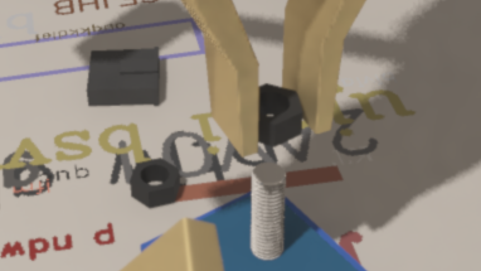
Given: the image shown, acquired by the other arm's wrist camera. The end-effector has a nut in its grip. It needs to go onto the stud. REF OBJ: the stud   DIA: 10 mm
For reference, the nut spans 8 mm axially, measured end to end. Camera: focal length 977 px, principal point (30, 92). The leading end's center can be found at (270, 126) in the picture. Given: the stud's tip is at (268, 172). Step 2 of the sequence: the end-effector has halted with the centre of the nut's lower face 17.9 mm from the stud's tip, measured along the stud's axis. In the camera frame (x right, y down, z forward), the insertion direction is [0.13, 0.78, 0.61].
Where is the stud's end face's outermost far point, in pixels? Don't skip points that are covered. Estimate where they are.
(269, 161)

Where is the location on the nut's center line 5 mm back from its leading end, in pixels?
(270, 112)

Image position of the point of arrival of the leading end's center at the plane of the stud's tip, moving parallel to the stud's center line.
(268, 172)

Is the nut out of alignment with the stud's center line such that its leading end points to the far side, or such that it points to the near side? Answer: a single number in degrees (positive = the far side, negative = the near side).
0

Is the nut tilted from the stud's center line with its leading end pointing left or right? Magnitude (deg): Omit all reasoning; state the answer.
0 degrees
